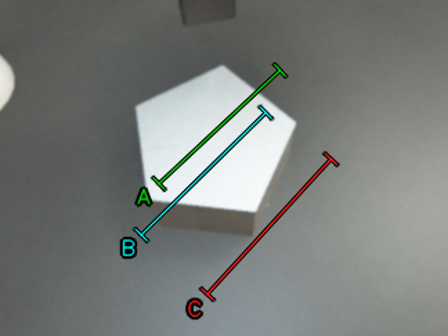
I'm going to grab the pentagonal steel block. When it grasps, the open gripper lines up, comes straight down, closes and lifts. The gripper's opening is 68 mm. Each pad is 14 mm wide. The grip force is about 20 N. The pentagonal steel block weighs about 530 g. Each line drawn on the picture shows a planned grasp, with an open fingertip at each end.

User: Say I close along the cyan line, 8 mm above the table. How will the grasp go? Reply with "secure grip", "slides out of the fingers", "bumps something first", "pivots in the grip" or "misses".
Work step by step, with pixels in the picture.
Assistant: Open fingertips: [141, 234] and [265, 112]
Way in: clear.
The fingers overlap it by 24 mm from their tips.
Width at the pads: 53 mm
Once gripped, the pads press on it head-on.
Weight: about 530 g
Center of mass: [213, 156], 3 mm horizontally from the middle of where it's gripped
The pads can hold that.
Answer: secure grip
